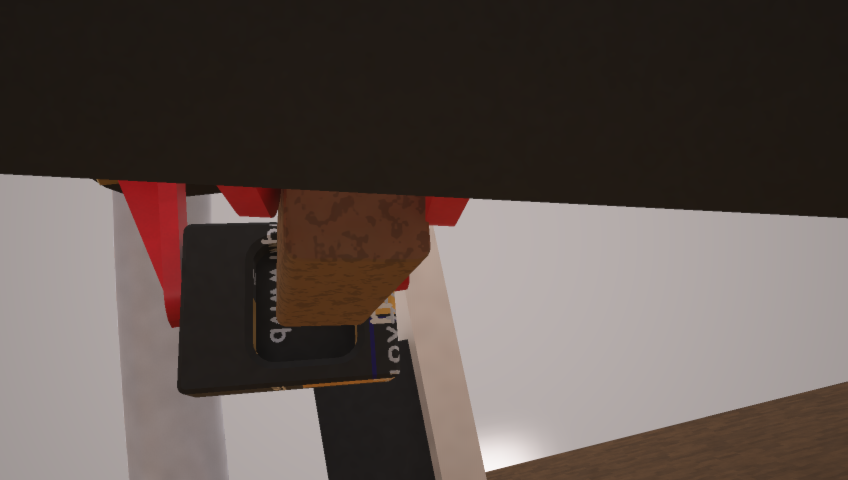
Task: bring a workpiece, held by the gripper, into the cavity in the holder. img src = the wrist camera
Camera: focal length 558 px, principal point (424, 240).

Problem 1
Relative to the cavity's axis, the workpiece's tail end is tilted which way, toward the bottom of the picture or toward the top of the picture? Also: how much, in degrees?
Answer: 0°
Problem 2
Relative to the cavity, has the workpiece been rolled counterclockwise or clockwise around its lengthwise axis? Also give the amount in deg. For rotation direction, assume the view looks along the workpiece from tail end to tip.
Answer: 1° clockwise
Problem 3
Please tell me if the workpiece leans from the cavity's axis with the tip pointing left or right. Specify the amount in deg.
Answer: 5° left
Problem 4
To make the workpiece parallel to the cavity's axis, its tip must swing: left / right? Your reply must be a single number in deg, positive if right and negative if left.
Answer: 5
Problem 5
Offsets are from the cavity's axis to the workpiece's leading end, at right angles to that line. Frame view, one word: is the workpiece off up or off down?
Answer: up
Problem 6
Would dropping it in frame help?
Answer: Yes
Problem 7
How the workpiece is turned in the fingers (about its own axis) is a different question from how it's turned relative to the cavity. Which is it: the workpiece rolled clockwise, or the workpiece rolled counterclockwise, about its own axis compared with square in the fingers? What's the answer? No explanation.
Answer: Counterclockwise
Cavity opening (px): (304, 297)
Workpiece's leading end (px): (322, 270)
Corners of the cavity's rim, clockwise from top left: (252, 241), (352, 238), (359, 355), (252, 362)
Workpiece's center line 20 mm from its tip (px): (330, 246)
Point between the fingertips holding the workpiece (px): (352, 191)
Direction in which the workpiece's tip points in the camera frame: [-0.26, 0.30, 0.92]
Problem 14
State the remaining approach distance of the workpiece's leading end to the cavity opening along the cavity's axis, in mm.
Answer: Hard to tell when looking along the axis: probably 18 to 36 mm. A side view would settle it.
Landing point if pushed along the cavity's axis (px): (320, 294)
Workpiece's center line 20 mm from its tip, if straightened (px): (323, 245)
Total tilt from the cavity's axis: 5°
